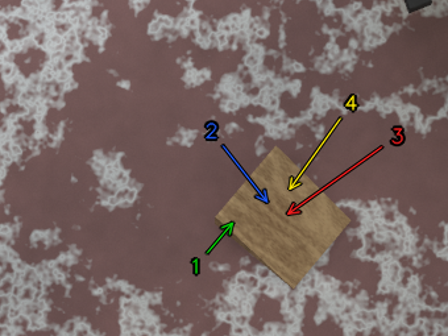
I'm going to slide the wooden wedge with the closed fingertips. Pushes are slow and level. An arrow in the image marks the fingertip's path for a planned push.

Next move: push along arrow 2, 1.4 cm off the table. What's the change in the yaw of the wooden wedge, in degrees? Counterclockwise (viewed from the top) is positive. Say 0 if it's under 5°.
0
